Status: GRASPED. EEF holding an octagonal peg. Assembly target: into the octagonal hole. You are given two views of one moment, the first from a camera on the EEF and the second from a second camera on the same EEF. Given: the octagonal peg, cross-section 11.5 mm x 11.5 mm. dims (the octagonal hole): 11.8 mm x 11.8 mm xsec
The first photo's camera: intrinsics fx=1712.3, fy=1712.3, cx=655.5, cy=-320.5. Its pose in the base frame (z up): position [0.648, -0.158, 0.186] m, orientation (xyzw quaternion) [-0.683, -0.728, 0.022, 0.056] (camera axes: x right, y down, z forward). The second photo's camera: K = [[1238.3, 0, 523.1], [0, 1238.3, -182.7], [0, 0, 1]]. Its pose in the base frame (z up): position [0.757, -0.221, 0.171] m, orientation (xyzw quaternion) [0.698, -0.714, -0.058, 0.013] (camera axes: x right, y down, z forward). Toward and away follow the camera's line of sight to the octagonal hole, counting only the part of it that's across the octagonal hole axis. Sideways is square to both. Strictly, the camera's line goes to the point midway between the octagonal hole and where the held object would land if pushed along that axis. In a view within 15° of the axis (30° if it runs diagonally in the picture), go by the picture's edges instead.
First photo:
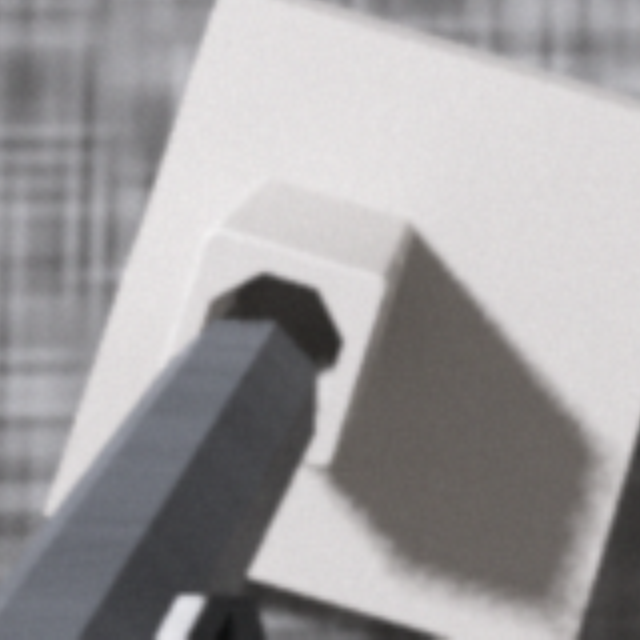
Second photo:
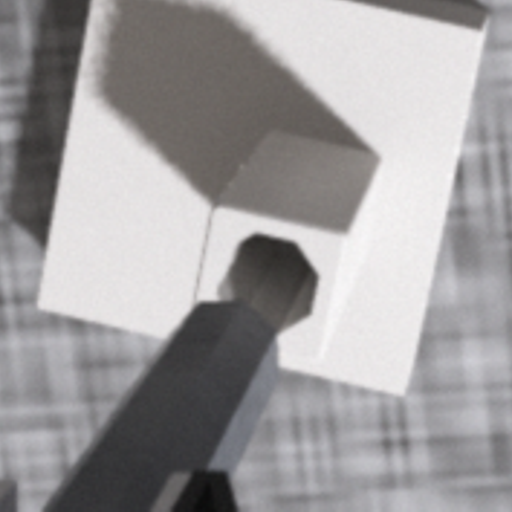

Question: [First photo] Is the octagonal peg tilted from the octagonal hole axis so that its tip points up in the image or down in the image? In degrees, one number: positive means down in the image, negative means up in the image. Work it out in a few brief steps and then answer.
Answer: Tip at [243, 395]
30 mm back along its center line: [113, 606]
If it were straight, that would be at [146, 552]
The difference has a component of 55.7 px down in the image
At about 18.05 px/mm, that's 55.7 / 18.05 = 3.1 mm
Its back end leans asin(3.1 / 30) = 6° that way, so its tip points up in the image
Answer: -6
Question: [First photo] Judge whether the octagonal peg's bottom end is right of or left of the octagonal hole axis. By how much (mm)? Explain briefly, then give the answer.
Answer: Tip at [243, 395], octagonal hole at [268, 348]
Gap along the axis ≈ 14.4 mm
Pushed straight in, it lands at [275, 342]
Its miss has a component of 6.9 px right
Scale that way ≈ 12.02 px/mm
Offset = 6.9 / 12.02 = 0.6 mm
Answer: right, 0.6 mm
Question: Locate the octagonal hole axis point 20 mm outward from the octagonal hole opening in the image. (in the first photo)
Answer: [220, 425]
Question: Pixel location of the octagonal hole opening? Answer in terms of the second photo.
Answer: [266, 283]
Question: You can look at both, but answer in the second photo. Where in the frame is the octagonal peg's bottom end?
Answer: [224, 353]
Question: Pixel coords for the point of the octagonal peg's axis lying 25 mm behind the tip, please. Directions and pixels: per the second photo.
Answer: [150, 479]
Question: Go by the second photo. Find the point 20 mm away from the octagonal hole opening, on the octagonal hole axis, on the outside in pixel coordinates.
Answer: [213, 378]
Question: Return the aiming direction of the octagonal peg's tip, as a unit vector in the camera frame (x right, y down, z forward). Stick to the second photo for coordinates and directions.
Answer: [0.01, 0.01, 1.00]
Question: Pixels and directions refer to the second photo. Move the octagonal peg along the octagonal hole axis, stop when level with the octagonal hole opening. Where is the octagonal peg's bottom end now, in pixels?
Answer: [262, 288]
